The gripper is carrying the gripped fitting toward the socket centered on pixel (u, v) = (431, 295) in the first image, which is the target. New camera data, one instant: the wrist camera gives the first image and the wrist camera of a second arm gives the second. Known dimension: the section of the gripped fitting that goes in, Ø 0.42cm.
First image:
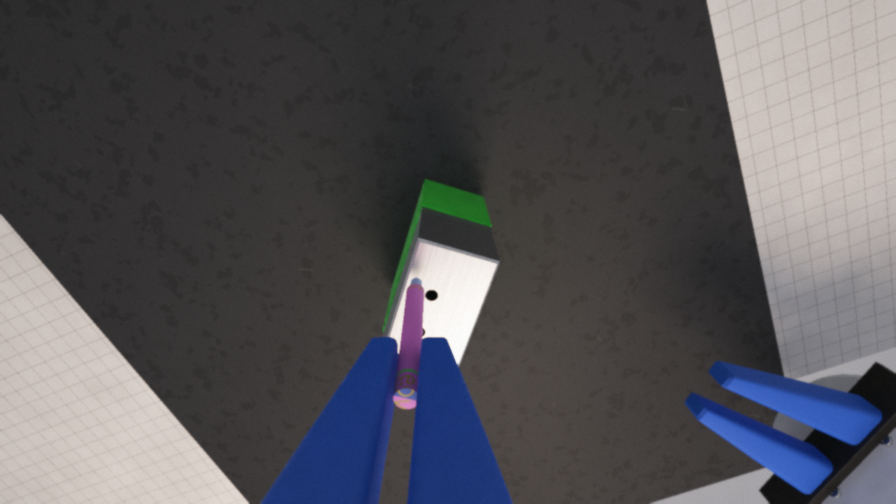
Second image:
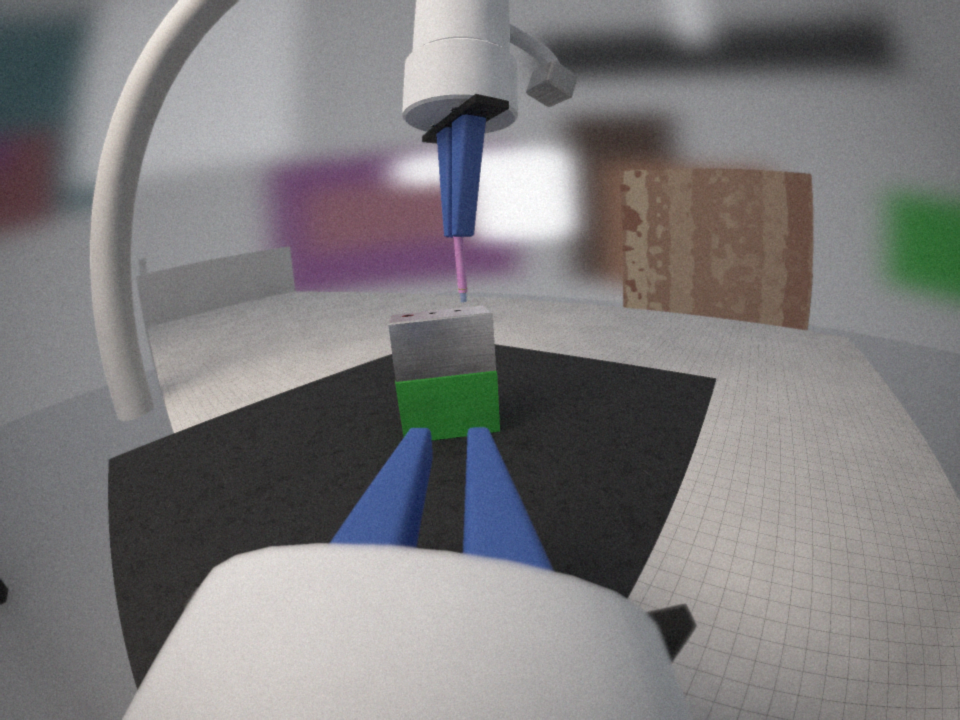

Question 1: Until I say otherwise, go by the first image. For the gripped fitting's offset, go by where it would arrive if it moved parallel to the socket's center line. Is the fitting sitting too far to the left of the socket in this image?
Yes

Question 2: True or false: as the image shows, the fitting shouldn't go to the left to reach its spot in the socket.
True

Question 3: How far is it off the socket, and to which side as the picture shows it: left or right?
5.9 mm to the left

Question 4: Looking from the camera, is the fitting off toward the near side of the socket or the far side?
Near side

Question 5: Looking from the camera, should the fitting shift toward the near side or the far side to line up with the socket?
Far side
